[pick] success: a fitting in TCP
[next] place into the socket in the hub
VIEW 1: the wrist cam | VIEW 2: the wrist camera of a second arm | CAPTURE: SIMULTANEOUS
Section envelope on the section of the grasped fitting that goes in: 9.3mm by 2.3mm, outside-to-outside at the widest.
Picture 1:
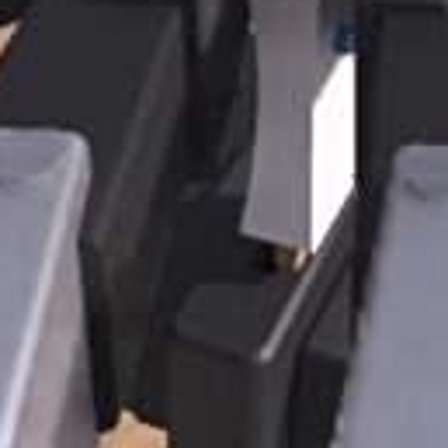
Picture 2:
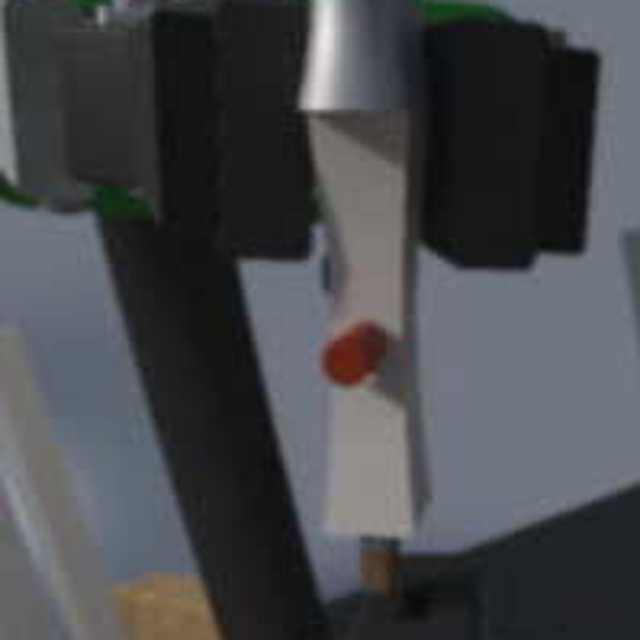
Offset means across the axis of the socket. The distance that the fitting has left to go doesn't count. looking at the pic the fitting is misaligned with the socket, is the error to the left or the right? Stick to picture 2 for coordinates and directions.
to the left
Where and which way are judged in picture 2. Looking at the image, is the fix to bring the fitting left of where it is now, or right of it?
The fix is to bring it right.
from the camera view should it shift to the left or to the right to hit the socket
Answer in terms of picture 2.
to the right
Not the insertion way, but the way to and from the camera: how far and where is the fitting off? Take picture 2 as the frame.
1.2 mm too far from the camera
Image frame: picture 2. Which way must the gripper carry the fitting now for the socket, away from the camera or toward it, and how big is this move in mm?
Toward the camera, 1.2 mm.
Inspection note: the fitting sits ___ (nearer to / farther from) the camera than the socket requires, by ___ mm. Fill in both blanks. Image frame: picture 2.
Farther from, 1.2 mm
